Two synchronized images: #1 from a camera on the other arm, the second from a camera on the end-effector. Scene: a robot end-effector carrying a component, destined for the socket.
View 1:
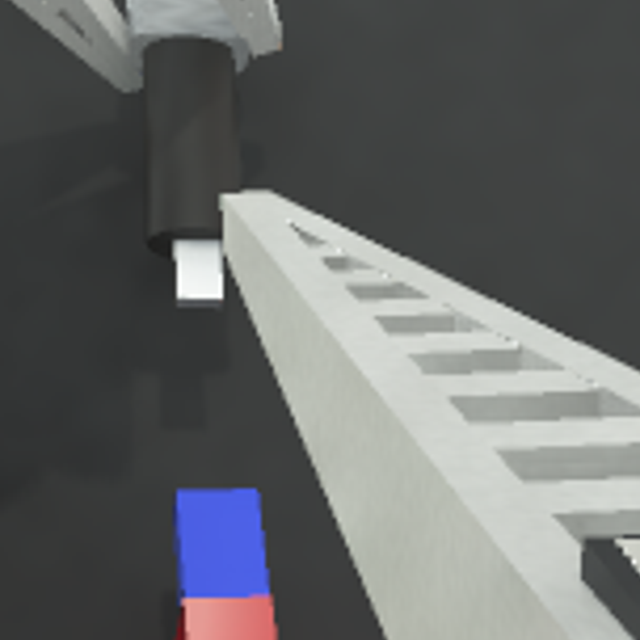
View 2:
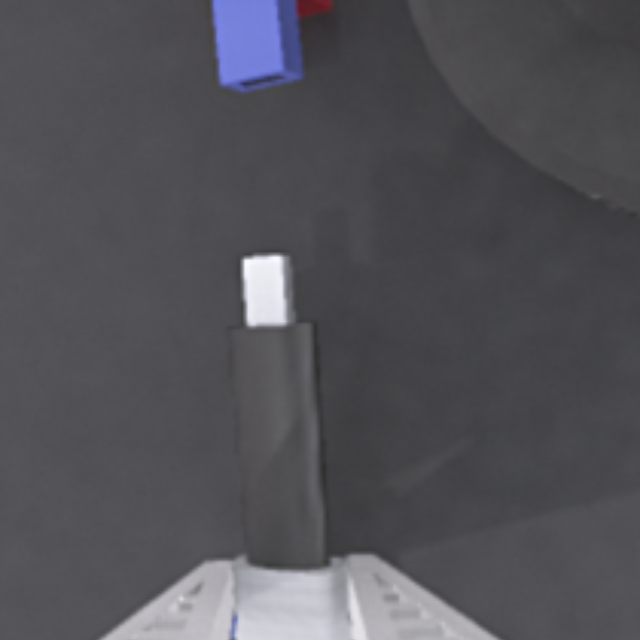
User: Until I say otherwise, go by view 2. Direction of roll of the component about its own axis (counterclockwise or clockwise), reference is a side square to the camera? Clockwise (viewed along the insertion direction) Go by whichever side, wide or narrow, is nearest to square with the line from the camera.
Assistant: counterclockwise
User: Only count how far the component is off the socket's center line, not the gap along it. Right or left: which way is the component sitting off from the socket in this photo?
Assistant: left
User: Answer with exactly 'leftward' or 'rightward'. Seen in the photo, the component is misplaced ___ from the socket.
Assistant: leftward
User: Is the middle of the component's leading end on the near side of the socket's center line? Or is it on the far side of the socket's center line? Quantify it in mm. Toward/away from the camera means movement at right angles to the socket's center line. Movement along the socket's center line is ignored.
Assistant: 4 mm to the near side
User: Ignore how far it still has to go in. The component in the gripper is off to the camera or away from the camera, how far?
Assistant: To the camera, 4 mm.
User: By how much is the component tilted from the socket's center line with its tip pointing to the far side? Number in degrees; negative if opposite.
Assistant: -2
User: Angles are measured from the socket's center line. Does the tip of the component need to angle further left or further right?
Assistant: Further left
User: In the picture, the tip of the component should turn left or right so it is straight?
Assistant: left
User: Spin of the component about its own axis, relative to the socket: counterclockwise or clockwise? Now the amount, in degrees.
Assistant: Unclear from this view: probably between 18 degrees clockwise and 14 degrees counterclockwise. I'd look again from closer, or from another side.
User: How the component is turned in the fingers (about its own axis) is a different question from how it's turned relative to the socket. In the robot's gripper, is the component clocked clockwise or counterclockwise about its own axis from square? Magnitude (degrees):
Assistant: Unclear from this view: somewhere between 2 degrees counterclockwise and 35 degrees counterclockwise. A closer look or another angle would help.
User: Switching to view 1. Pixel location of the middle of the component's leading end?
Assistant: (199,303)
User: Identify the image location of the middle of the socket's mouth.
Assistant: (214,500)
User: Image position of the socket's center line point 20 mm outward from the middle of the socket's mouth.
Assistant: (199,349)
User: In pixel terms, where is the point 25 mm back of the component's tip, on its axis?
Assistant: (192,141)
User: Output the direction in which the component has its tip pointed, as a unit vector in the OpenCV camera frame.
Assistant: [-0.03, 0.80, -0.60]
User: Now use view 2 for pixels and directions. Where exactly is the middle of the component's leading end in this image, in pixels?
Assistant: (266,257)
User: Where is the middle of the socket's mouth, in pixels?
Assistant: (262,80)
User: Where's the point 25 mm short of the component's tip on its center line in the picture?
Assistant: (279,450)
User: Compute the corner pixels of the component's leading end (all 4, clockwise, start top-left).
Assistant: (243,259), (281,255), (289,255), (251,259)
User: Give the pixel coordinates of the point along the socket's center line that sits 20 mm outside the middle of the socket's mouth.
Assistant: (277,226)
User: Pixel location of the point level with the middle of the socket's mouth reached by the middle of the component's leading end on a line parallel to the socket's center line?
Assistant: (247,75)
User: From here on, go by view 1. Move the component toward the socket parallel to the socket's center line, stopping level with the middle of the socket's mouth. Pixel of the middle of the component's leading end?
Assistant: (217,485)
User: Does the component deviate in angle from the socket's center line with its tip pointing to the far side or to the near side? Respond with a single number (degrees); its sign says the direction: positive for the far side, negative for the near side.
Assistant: -2
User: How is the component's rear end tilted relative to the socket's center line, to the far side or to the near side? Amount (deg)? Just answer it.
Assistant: 2 degrees to the far side
